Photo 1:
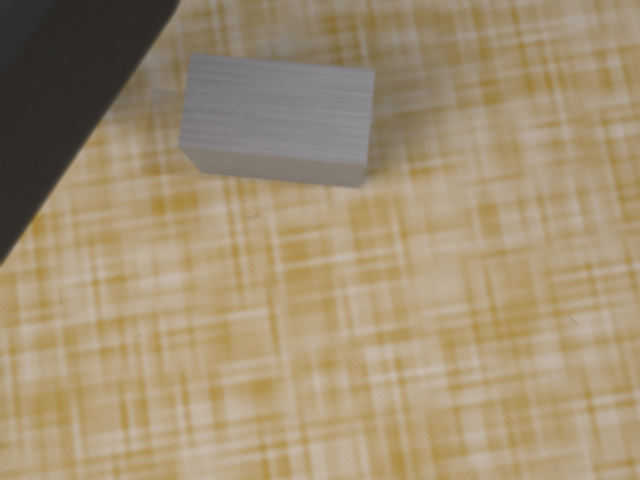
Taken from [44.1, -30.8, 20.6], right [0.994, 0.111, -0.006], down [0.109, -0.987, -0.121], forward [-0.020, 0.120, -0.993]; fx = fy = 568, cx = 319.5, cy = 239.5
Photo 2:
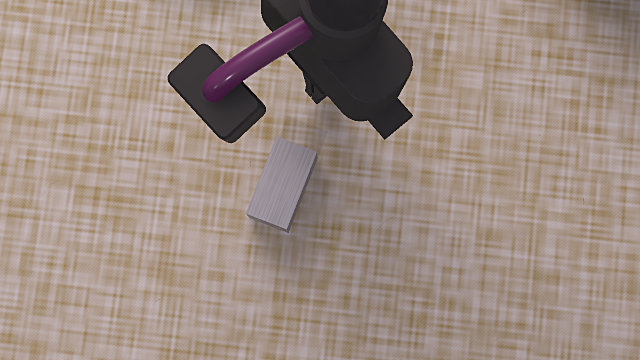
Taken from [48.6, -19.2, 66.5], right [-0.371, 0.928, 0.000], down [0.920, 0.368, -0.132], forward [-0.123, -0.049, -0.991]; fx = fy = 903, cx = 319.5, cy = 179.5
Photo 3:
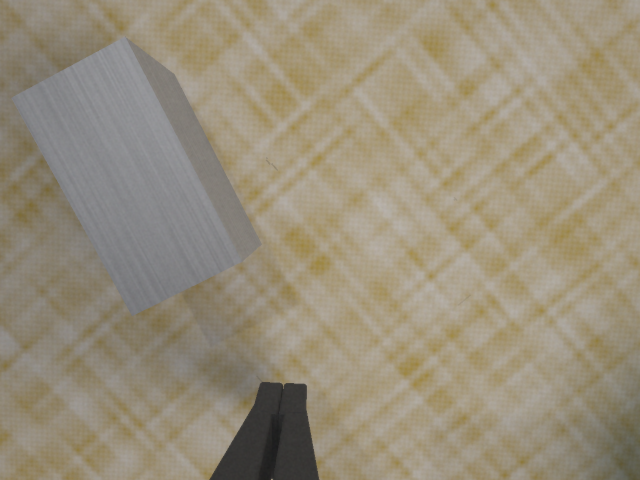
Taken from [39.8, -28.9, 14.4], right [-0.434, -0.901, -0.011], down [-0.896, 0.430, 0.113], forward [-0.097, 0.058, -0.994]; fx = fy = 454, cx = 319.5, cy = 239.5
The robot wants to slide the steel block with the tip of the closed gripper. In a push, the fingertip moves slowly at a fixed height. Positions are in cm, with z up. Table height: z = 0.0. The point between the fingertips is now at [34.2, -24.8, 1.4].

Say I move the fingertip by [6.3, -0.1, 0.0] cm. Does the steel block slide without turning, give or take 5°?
Yes
